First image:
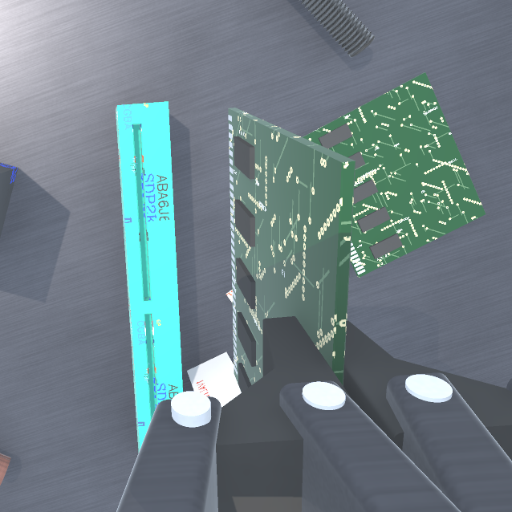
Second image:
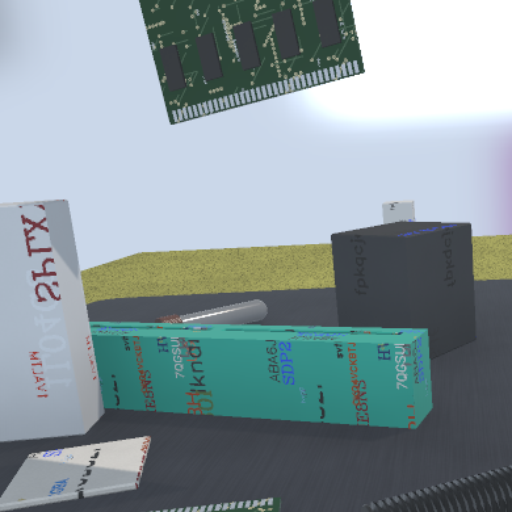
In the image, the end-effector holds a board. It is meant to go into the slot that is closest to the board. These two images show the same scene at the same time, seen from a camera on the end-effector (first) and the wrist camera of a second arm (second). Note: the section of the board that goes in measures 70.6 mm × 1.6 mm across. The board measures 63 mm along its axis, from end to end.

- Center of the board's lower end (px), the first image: (234, 251)
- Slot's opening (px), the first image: (142, 215)
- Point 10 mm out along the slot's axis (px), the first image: (144, 219)
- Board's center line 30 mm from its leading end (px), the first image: (268, 306)
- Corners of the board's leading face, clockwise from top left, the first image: (228, 114), (235, 113), (239, 368), (233, 368)
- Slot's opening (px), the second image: (308, 331)
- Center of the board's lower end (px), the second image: (263, 100)
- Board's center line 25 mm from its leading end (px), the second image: (244, 18)
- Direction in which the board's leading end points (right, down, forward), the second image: [0.20, 0.97, 0.16]
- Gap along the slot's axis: 81.1 mm
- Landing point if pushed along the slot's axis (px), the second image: (289, 344)
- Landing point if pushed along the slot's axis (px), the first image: (185, 209)

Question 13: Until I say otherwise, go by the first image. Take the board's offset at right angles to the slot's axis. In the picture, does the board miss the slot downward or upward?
It misses upward in the picture.

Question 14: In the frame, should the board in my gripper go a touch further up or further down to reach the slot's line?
down

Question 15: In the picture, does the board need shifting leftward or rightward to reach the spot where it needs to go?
It needs shifting leftward.

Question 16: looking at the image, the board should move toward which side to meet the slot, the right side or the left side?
the left side

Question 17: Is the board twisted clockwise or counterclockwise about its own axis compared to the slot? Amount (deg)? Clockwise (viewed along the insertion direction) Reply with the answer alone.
Counterclockwise, 1°

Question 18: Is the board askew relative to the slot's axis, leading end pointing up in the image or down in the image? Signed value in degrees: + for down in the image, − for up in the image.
-9

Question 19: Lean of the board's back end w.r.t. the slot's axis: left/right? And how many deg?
Left, 1°
